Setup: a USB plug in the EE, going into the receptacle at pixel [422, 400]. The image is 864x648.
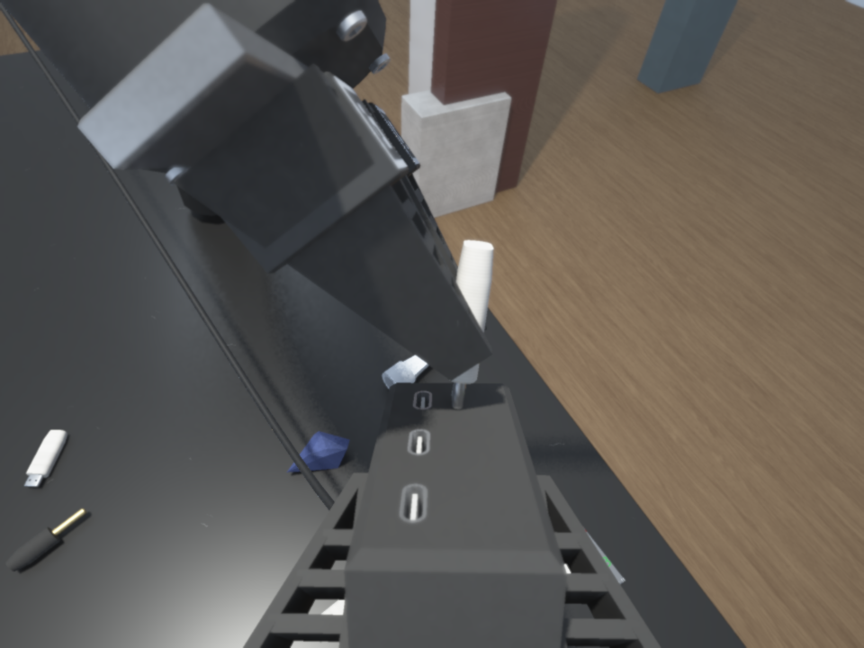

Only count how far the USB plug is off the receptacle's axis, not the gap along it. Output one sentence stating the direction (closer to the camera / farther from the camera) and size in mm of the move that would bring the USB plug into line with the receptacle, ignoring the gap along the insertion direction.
Move it 1 mm farther from the camera.
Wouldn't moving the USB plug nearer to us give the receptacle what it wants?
No
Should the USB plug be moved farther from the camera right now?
Yes
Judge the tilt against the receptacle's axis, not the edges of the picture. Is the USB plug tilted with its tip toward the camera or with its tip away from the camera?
It's tilted 2° with its tip away from the camera.
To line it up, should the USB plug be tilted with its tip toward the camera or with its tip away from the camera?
Tilt it 2° with its tip toward the camera.
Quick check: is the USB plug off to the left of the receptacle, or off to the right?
It's off to the right.
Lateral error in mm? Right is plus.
8 mm
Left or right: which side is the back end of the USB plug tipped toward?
Right
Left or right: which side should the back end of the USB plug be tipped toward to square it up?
Left
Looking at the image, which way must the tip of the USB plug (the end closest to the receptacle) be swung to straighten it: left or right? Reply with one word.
right
